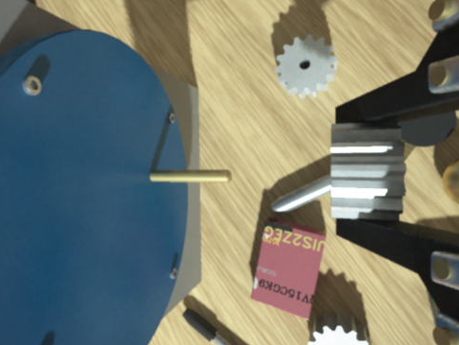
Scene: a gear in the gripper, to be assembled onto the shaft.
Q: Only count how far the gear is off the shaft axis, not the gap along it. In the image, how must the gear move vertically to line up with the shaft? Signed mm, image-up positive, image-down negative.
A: -2.3 mm
